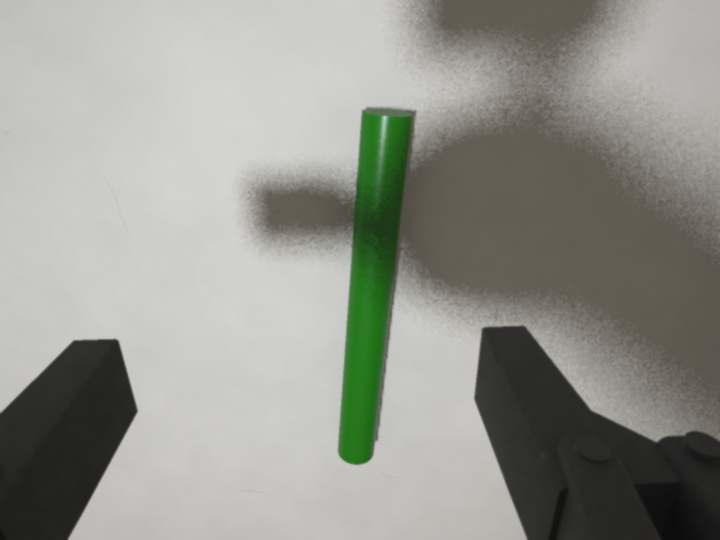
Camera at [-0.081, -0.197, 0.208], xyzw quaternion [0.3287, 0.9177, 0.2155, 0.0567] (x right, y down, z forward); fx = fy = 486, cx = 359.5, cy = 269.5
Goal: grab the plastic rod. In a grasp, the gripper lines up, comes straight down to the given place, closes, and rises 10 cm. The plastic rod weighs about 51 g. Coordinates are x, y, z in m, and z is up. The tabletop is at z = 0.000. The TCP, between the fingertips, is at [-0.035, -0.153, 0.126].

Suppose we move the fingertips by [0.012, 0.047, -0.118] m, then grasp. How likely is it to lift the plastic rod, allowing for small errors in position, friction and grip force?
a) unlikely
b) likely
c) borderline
b
